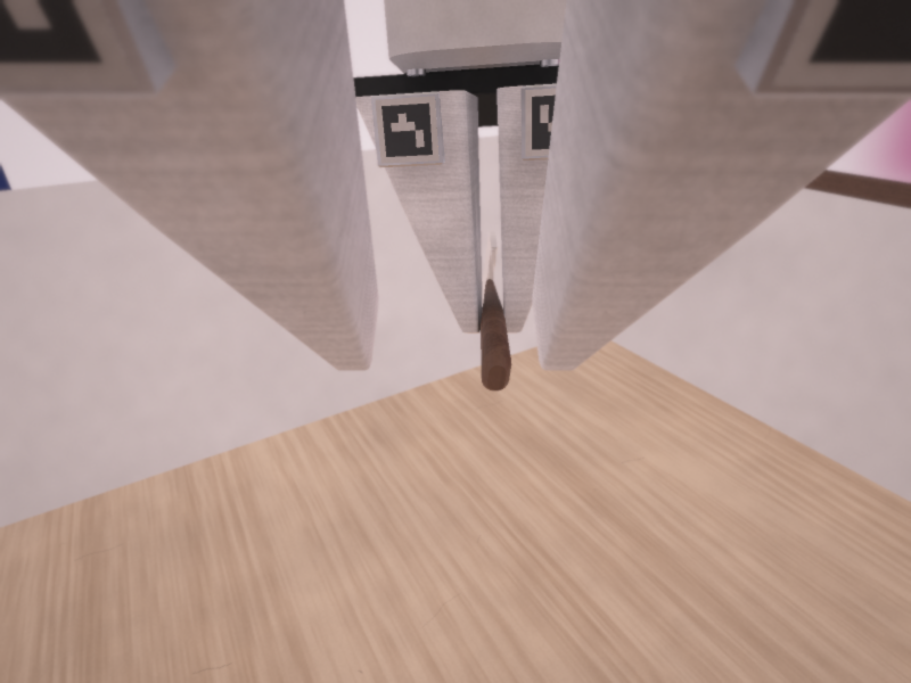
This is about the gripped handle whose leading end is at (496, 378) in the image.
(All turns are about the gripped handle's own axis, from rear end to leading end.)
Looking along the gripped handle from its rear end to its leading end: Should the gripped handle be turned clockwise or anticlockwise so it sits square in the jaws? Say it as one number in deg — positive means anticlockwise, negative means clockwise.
-9
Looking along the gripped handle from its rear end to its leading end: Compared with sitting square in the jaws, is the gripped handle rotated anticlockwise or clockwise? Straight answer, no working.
anticlockwise
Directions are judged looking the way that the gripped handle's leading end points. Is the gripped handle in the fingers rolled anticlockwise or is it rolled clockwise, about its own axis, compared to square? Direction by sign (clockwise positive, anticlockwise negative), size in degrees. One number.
-9
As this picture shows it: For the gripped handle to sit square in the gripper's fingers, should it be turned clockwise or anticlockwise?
anticlockwise
